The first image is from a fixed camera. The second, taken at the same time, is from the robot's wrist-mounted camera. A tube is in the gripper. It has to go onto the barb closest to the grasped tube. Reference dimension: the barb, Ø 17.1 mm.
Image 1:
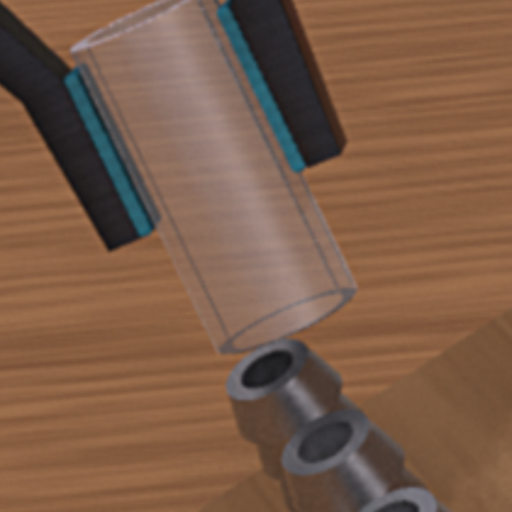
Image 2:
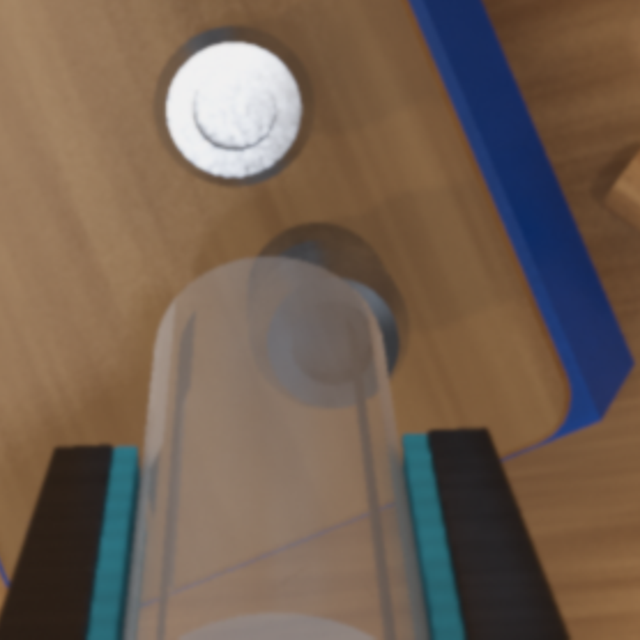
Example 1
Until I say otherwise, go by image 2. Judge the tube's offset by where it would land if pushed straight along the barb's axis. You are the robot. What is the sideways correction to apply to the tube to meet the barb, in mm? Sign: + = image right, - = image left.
+6.6 mm

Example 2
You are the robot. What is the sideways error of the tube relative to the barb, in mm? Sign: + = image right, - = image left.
-6.6 mm

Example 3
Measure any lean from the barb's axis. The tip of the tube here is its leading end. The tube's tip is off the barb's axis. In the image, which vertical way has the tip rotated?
Up
